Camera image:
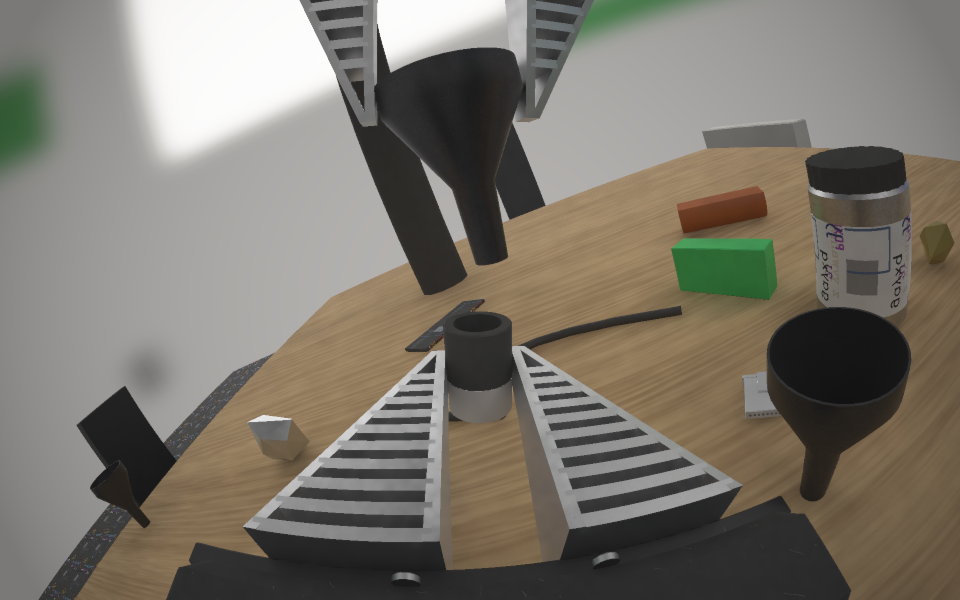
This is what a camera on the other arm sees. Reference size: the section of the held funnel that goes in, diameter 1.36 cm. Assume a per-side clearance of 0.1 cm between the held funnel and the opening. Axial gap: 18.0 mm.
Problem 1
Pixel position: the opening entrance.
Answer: (477, 322)
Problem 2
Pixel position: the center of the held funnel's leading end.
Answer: (491, 259)
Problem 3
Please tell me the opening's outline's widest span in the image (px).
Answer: 49 px
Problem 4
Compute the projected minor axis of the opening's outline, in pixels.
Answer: 18 px
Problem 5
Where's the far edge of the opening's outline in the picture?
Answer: (477, 314)
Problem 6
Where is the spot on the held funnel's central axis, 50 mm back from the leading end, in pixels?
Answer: (453, 107)
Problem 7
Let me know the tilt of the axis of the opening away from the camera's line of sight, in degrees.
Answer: 69 degrees
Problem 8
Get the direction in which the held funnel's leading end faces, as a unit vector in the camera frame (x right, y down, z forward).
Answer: [0.24, 0.91, 0.34]
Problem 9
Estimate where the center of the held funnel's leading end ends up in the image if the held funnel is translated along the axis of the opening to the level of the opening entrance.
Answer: (493, 312)
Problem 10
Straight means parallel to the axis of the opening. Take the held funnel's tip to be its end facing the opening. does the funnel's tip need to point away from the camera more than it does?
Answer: no
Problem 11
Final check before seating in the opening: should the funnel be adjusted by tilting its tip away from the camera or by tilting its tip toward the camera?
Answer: It should be adjusted by tilting its tip 3° toward the camera.
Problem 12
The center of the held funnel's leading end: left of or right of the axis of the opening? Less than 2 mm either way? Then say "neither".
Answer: Right
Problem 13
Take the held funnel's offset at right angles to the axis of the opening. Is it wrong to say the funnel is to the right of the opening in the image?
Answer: No
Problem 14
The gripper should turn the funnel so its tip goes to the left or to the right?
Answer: So the tip goes to the left.
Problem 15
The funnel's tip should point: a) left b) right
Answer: a
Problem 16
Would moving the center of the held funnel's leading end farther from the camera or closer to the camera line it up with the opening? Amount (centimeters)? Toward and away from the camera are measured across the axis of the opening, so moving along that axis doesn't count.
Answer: Closer, 0.92 cm
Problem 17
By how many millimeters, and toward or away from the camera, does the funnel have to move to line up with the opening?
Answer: 9.2 mm toward the camera.
